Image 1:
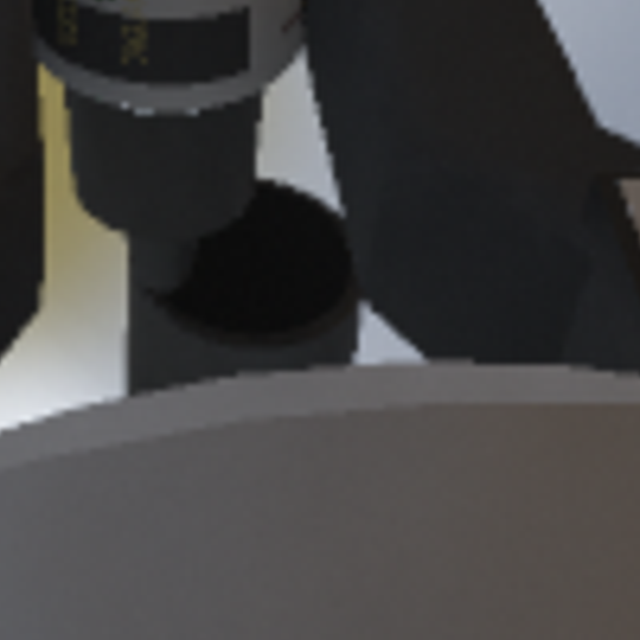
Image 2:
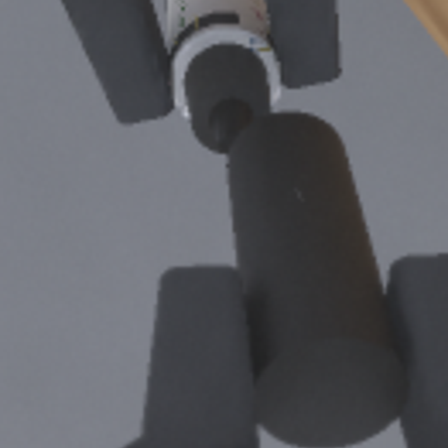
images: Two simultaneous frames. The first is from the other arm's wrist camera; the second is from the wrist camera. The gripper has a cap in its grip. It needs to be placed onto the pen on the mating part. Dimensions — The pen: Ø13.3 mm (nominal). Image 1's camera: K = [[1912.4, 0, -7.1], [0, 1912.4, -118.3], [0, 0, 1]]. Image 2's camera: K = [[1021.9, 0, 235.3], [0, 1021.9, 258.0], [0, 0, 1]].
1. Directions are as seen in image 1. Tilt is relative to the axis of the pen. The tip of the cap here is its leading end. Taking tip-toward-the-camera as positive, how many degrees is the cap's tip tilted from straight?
3 degrees

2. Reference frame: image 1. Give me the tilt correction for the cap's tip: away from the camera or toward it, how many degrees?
Away from the camera, 3°

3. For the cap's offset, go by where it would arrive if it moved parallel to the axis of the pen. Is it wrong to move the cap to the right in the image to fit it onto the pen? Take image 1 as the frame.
Yes

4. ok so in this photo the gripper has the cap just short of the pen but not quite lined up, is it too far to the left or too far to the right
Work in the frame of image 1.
too far to the right

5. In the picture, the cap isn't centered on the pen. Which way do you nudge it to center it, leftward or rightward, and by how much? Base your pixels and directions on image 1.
Leftward, 5.9 mm

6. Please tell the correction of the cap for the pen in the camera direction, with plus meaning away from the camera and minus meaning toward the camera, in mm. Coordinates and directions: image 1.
-4.2 mm

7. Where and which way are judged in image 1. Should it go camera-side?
Yes.
